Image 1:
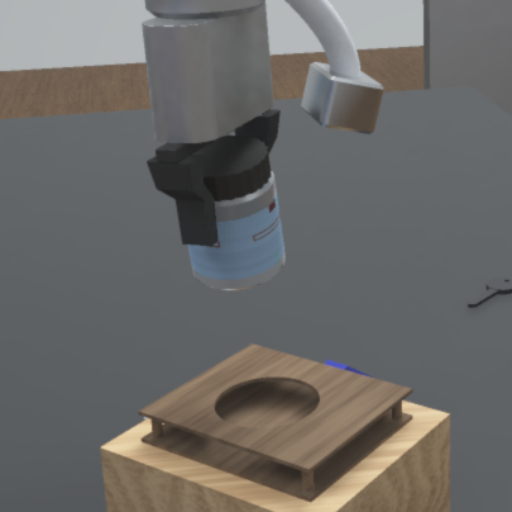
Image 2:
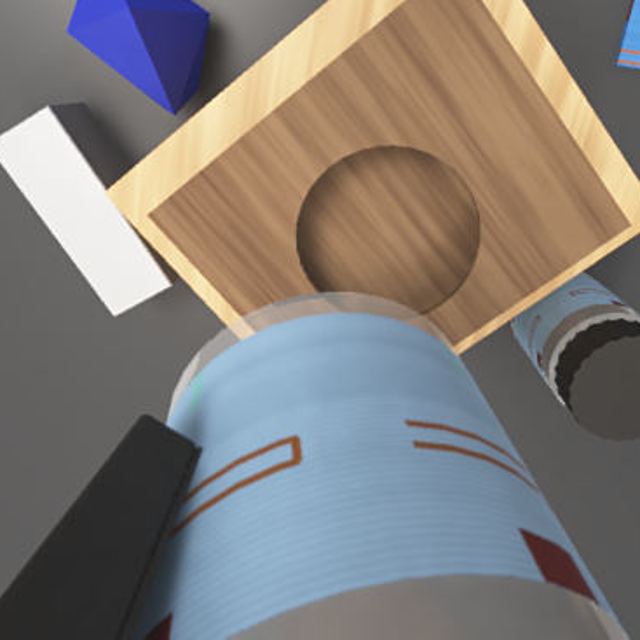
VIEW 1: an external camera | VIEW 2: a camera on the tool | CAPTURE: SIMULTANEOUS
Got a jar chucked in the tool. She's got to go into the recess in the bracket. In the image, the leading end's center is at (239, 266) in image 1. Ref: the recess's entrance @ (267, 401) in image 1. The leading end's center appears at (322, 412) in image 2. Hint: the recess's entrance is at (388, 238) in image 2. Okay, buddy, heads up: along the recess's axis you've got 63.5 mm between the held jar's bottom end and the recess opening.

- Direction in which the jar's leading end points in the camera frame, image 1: [0.05, 0.88, 0.47]
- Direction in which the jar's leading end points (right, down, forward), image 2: [-0.16, -0.36, 0.92]
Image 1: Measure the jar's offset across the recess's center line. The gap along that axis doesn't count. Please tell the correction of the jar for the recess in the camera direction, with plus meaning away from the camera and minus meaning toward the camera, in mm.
-14.0 mm
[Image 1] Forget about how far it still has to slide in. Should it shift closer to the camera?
Yes
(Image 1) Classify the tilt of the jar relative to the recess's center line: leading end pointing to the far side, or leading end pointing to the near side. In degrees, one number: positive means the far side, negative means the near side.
10
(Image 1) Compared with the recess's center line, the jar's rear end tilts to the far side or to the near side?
Near side
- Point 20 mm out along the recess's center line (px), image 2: (396, 265)
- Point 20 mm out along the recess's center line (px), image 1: (265, 363)
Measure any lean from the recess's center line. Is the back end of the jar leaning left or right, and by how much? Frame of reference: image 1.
Left, 5°
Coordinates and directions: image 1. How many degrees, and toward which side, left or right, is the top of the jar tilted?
5 degrees, left
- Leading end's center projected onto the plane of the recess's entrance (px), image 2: (330, 260)
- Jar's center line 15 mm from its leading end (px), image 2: (338, 504)
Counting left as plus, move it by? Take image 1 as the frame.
-9.1 mm
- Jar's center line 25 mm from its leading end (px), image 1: (232, 220)
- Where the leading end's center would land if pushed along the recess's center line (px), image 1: (247, 389)
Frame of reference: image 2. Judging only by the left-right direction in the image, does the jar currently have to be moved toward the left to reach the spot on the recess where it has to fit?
No
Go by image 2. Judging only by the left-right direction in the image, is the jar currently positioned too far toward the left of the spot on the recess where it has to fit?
Yes
